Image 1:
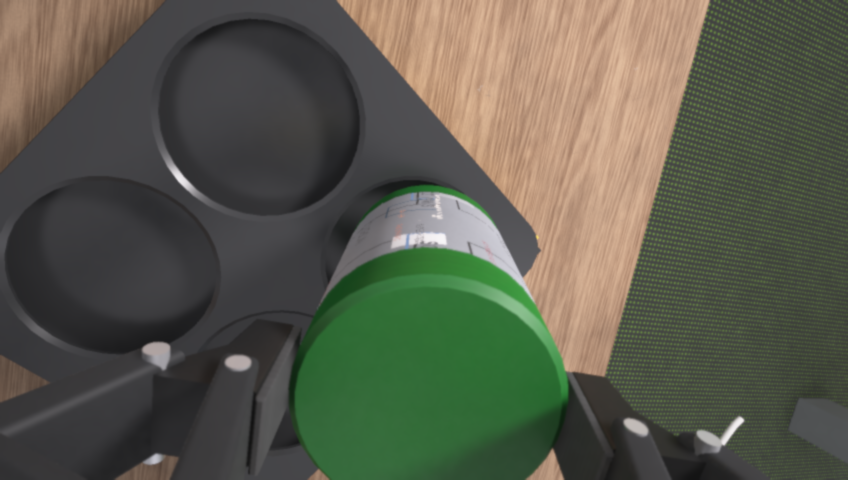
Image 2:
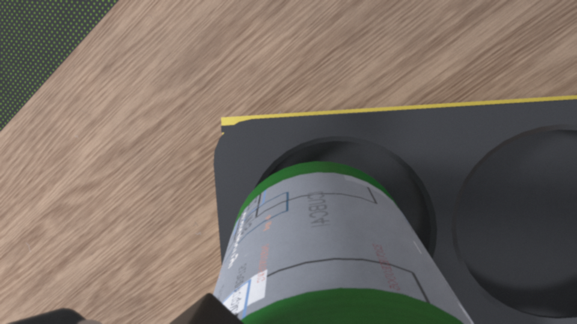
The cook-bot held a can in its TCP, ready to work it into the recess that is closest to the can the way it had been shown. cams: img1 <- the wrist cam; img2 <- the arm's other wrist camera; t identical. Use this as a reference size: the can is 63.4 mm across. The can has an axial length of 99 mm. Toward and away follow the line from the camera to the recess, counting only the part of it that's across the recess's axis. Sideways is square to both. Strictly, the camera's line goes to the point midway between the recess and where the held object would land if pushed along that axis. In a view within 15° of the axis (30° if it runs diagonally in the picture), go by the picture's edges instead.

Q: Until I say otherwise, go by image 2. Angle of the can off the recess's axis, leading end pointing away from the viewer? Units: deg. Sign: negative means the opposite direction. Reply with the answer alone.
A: -8
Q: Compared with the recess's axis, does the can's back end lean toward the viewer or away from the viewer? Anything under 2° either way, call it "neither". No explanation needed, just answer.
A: Away
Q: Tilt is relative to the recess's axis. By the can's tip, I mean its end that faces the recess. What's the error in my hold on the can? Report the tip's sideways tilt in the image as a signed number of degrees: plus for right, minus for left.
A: -11°
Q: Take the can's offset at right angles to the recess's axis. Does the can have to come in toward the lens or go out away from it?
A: in
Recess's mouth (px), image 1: (409, 261)
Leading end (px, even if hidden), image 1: (426, 259)
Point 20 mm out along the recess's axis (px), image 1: (419, 279)
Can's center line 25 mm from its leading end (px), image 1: (426, 283)
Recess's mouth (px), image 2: (338, 230)
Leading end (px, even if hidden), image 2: (318, 240)
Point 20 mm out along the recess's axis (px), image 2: (335, 246)
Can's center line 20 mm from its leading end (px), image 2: (322, 268)
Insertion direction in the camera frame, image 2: [0.16, -0.11, 0.98]
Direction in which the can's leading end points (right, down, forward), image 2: [0.00, -0.28, 0.96]
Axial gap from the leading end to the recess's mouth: 11.8 mm
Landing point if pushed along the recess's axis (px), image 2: (321, 232)
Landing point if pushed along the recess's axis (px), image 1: (419, 250)
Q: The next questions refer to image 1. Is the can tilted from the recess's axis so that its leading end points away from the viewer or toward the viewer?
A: Away
